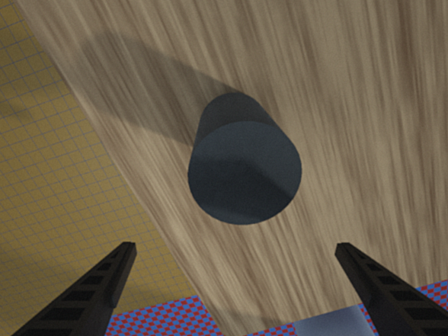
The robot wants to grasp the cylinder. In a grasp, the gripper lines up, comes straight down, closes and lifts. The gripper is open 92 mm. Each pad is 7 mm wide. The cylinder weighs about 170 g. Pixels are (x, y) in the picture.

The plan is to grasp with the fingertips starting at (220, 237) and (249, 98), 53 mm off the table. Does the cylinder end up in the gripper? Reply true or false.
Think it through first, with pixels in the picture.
Way in: clear.
The fingers overlap it by 35 mm from their tips.
Width at the pads: 51 mm
Once gripped, the pads press on it head-on.
Weight: about 170 g
Center of mass: (237, 146), 1 mm horizontally from the middle of where it's gripped
The pads can hold that.
Answer: true
